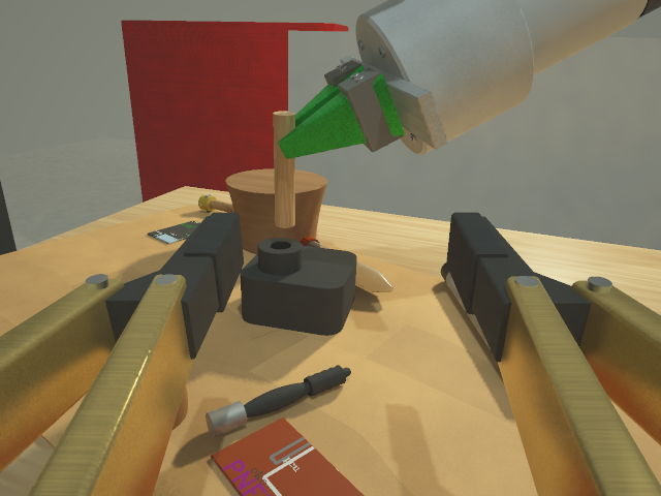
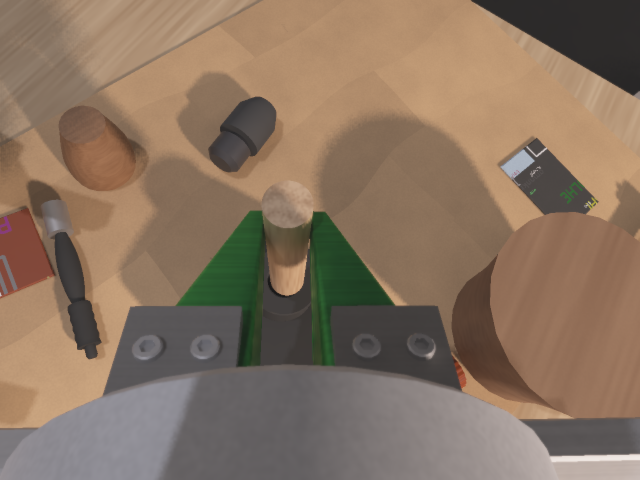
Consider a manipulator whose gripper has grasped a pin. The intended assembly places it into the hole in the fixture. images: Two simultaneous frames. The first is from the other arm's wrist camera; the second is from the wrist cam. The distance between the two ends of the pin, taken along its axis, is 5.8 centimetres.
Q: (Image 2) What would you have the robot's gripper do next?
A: Tilt the pin's back end 5 degrees to the right, pivoting on its tip. Shift the pin 2.7 mm toward the top of the picture. Then guide it straight in.

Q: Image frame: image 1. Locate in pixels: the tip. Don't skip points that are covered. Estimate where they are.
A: (284, 224)

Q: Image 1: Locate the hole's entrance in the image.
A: (280, 245)

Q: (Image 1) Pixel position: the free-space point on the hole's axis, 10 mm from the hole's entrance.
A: (279, 227)

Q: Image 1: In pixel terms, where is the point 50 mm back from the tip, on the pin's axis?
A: (284, 130)

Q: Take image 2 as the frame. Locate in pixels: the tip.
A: (287, 279)

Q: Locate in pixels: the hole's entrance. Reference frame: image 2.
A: (284, 280)

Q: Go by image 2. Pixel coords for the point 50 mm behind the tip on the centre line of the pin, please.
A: (287, 219)

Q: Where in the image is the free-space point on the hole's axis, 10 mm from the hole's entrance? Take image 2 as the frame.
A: (286, 272)

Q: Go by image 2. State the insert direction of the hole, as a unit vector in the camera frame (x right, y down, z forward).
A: [-0.15, 0.33, 0.93]

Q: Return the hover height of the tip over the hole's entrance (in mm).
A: 12.1 mm

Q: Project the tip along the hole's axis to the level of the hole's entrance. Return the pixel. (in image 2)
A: (283, 287)

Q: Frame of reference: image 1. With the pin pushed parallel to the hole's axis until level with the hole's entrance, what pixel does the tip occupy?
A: (285, 245)
